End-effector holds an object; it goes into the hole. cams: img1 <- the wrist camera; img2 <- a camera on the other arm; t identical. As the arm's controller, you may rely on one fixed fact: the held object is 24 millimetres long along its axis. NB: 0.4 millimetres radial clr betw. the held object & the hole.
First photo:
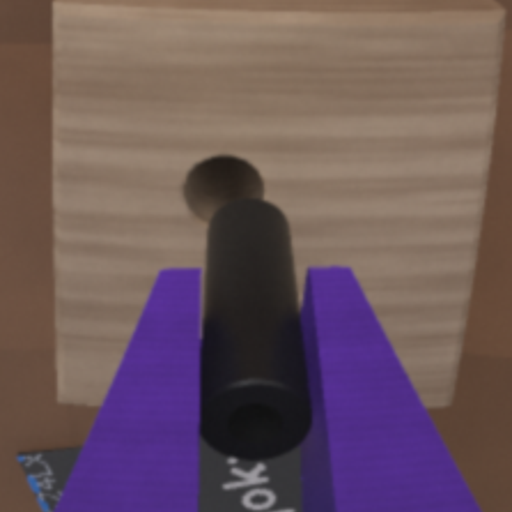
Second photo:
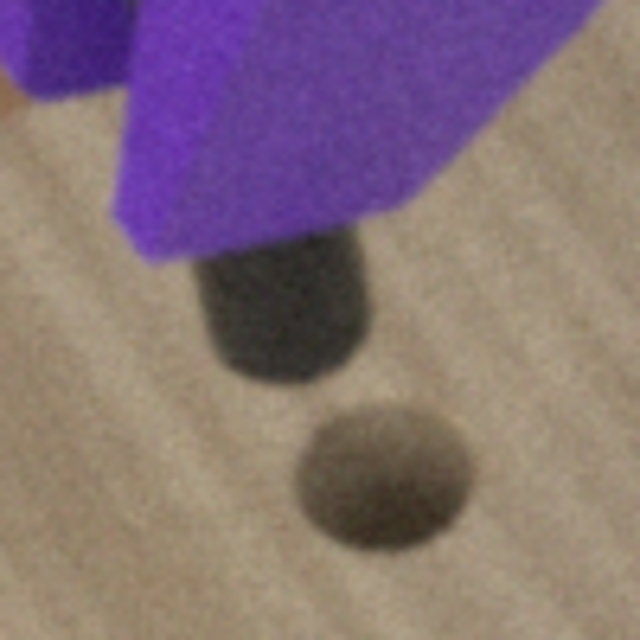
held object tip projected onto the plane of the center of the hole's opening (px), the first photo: [244, 174]
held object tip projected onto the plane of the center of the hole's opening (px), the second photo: [321, 462]
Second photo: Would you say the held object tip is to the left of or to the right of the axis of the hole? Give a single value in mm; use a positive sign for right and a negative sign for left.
-2
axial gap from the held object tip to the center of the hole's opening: 11 mm
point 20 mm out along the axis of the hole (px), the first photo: [226, 310]
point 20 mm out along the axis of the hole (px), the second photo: [329, 202]
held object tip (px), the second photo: [288, 315]
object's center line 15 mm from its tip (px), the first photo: [252, 338]
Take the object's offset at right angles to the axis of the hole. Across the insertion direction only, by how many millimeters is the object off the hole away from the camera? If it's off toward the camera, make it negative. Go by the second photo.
+1 mm
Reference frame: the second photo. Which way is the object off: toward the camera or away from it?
Away from the camera, 1 mm.
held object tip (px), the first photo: [248, 233]
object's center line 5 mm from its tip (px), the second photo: [274, 247]
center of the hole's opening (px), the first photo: [224, 192]
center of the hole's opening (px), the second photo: [384, 472]
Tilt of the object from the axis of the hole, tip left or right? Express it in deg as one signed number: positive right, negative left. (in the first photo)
1
